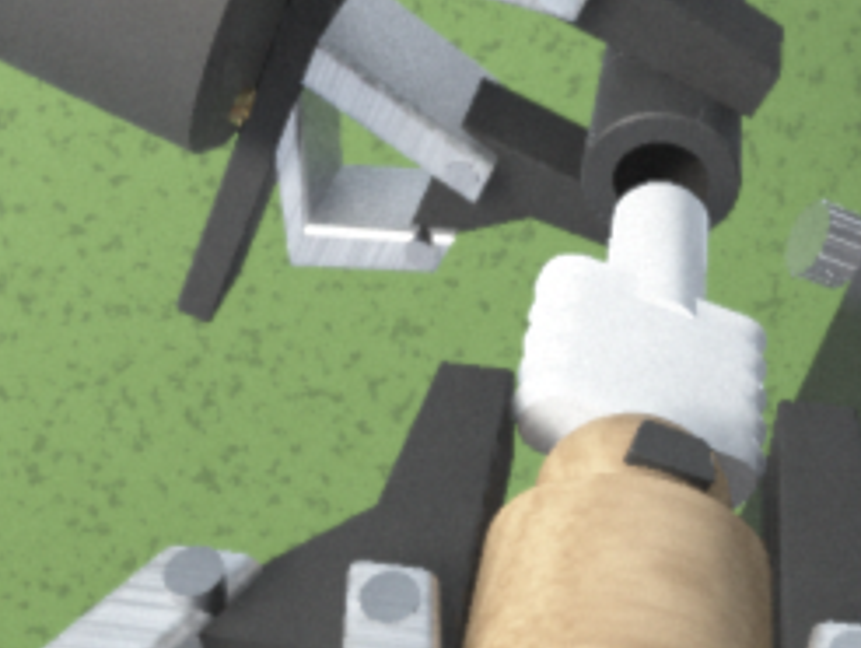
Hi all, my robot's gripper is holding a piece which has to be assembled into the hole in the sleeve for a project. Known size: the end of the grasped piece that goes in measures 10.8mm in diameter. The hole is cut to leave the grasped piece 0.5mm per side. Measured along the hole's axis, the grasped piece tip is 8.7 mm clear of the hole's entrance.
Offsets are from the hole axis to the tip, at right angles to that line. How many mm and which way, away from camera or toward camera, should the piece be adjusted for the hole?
1.0 mm away from the camera.
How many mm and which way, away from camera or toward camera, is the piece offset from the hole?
1.0 mm toward the camera.
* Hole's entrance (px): (660,182)
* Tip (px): (661,219)
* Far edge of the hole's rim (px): (656,220)
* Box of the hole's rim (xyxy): [612, 141, 709, 220]
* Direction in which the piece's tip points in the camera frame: [0.14, -0.62, 0.78]
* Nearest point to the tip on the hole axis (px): (655,225)
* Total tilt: 0°
